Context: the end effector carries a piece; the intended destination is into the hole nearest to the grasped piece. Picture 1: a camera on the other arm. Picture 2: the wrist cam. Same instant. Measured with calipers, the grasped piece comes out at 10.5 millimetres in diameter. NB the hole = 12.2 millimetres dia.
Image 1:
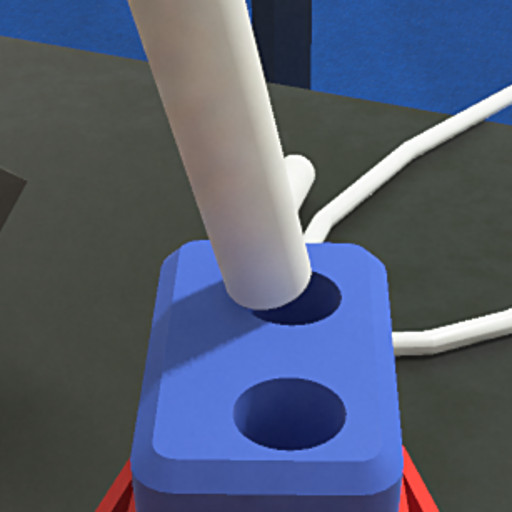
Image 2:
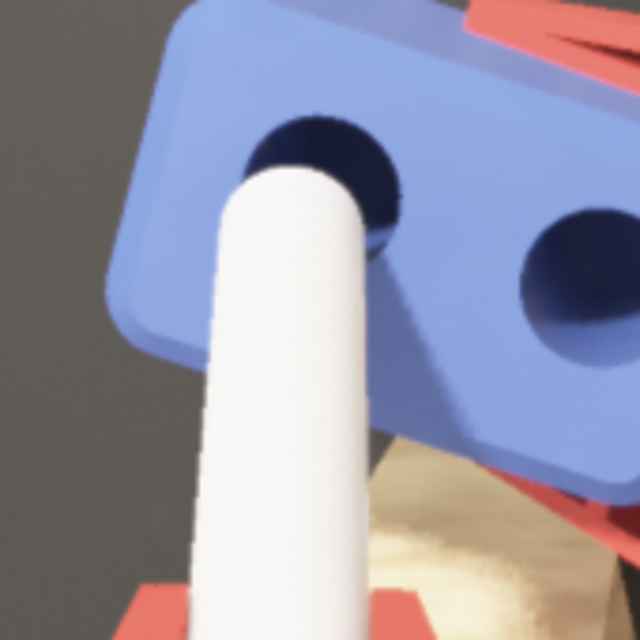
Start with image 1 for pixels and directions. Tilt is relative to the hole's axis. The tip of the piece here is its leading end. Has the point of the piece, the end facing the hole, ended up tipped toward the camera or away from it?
Away from it
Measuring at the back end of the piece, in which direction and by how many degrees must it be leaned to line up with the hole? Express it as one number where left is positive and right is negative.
-11°
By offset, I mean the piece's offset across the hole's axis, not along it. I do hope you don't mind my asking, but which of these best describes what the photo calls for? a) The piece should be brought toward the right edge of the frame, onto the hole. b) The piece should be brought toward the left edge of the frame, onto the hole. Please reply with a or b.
a
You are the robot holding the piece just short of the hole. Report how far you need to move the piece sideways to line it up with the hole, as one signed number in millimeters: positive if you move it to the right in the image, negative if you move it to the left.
+2.8 mm
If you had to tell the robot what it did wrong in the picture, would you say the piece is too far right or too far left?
I'd say it's too far left.
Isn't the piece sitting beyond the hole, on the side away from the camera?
Yes
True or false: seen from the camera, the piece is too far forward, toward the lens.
False
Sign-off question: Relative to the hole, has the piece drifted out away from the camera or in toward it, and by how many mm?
Out away from the camera, 1.1 mm
